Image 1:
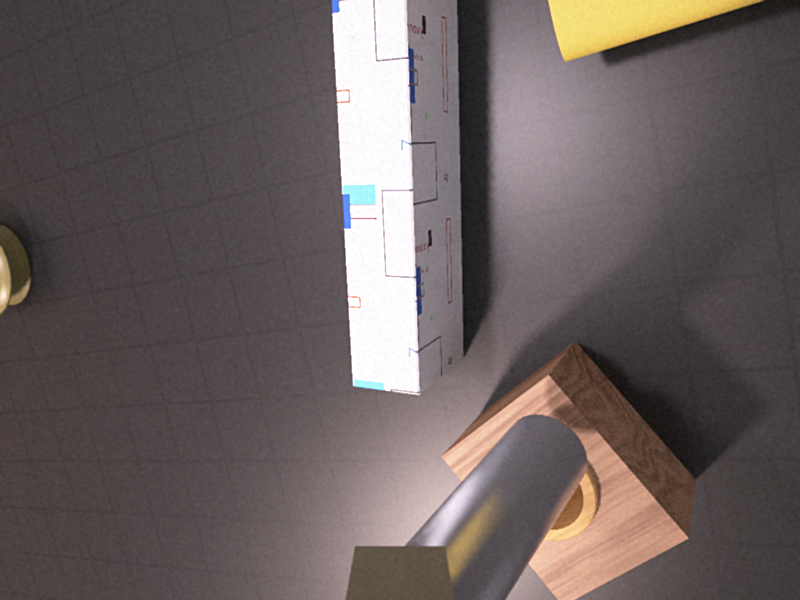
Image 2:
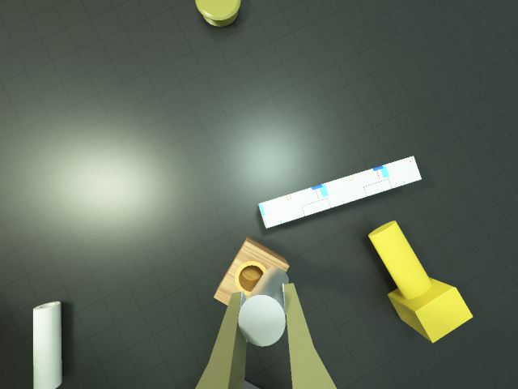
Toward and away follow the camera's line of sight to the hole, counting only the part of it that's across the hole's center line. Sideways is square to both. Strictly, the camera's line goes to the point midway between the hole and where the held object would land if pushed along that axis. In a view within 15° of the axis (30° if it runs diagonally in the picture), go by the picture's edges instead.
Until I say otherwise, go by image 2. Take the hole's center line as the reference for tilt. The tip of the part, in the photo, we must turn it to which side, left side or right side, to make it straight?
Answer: left
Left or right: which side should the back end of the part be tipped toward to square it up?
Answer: Right
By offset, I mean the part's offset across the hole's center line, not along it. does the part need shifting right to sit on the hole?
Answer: no
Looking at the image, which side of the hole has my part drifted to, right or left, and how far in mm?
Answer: Right, 20.2 mm
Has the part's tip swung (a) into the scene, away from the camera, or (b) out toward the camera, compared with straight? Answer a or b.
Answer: a
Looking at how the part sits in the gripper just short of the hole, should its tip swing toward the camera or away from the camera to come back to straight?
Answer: Its tip should swing 6° toward the camera.
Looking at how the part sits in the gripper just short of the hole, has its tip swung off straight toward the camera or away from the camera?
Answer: Its tip has swung 6° away from the camera.
